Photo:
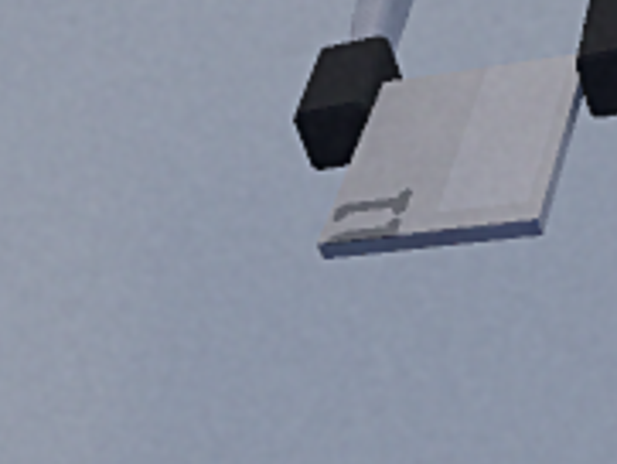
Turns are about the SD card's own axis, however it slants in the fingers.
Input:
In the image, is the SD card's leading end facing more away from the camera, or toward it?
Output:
Toward
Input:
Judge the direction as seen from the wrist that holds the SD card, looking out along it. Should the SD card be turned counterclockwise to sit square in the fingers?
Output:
No
